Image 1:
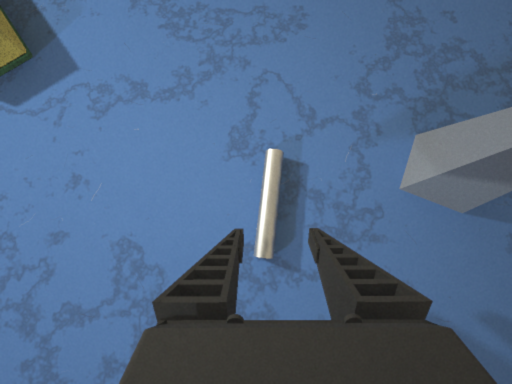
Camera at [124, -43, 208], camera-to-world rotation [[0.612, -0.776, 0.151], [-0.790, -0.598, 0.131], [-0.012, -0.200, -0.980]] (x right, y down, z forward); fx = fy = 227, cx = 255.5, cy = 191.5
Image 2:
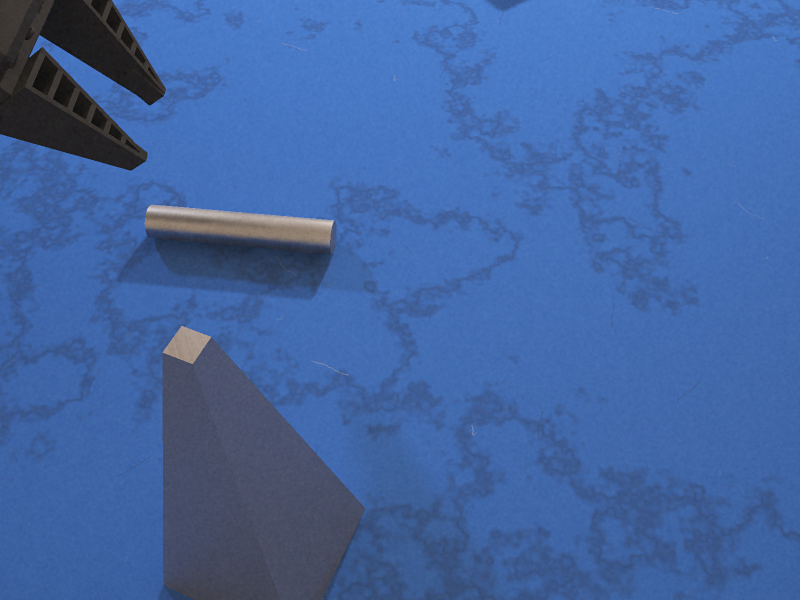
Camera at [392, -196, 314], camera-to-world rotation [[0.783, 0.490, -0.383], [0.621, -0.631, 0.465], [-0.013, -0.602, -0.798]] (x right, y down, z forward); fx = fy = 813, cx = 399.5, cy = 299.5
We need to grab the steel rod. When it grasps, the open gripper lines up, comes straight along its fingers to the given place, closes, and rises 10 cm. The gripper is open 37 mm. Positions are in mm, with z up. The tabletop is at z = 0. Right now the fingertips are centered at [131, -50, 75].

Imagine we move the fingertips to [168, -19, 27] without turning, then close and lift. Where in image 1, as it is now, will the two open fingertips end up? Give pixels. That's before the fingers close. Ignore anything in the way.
[245, 176] and [290, 176]

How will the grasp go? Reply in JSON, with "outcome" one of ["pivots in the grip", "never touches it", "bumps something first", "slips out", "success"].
{"outcome": "never touches it"}

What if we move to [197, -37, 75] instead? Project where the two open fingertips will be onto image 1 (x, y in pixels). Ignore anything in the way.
[292, 137] and [351, 136]

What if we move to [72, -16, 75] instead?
[129, 283] and [196, 283]

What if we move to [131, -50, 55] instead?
[245, 235] and [301, 235]

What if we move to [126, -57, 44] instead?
[249, 248] and [302, 248]
